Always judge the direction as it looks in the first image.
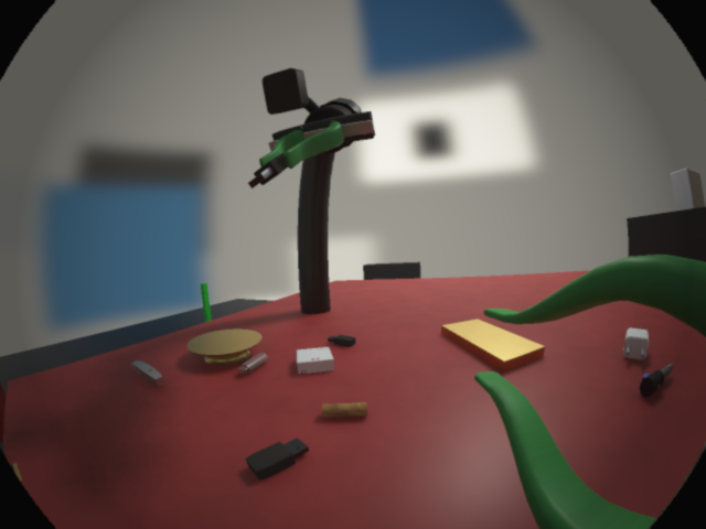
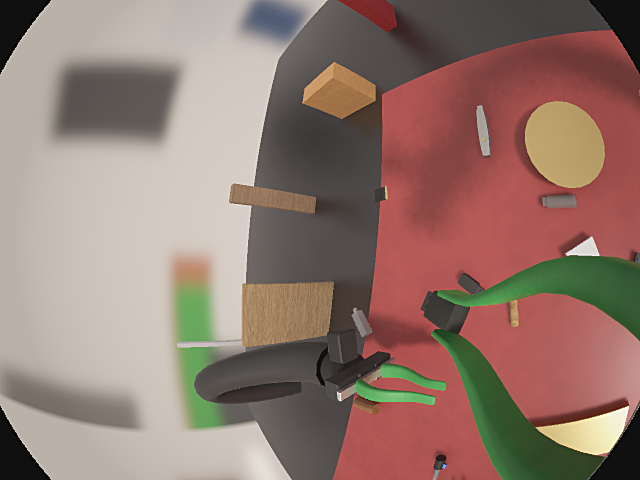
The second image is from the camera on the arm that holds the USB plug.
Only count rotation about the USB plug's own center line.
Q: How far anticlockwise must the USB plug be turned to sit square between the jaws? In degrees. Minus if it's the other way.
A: -19

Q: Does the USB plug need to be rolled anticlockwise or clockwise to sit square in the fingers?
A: Clockwise

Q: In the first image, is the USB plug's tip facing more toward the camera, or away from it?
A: Toward

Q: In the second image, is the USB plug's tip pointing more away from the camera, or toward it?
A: Away
